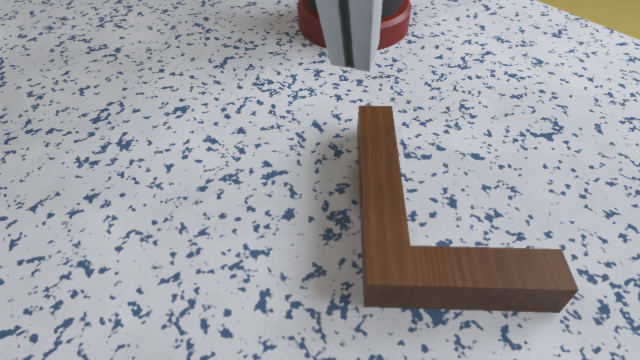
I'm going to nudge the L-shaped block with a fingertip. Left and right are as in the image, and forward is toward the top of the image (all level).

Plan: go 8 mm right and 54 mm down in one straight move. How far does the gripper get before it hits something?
All the way
